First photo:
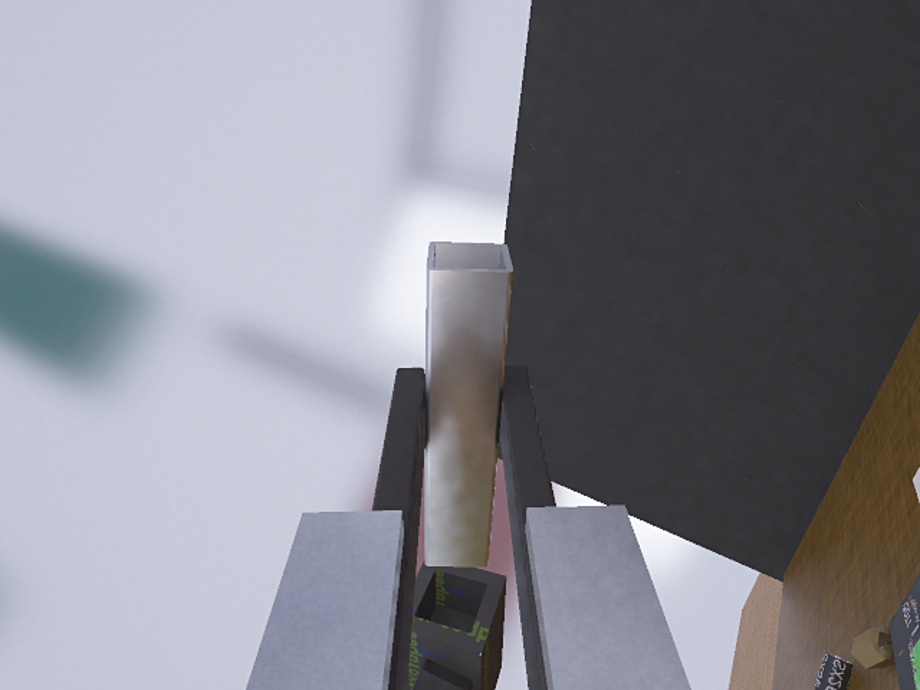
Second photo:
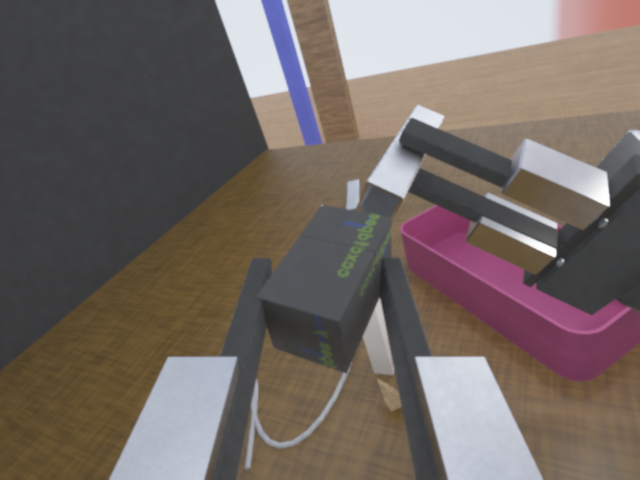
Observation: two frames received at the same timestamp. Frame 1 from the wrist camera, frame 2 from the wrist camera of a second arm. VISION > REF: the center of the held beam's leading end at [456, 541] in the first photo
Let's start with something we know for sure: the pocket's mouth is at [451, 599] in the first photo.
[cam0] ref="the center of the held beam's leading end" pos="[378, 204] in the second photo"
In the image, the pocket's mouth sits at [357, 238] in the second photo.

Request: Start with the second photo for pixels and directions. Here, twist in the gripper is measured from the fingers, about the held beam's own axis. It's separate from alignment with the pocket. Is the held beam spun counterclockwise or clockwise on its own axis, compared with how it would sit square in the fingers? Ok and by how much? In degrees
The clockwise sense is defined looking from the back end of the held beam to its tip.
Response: 0°
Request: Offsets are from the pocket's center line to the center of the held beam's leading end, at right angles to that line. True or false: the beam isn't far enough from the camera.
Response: False
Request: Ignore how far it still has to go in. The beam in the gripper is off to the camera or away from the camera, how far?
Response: Away from the camera, 1.8 mm.
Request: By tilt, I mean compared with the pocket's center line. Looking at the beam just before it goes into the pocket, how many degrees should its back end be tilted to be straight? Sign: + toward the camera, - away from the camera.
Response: +2°
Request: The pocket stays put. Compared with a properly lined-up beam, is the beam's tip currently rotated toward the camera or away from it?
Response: The tip is rotated 2° toward the camera.
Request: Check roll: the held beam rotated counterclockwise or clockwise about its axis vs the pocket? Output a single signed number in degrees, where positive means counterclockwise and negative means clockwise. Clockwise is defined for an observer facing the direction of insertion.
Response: 20
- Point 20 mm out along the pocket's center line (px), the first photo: [451, 560]
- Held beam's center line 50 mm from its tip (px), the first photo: [462, 416]
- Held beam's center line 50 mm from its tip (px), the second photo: [405, 157]
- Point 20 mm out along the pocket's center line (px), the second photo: [372, 212]
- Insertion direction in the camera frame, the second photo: [-0.41, 0.64, -0.65]
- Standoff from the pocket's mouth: 29.4 mm
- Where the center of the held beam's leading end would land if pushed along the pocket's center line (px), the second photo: [357, 241]
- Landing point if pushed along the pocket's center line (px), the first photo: [457, 601]
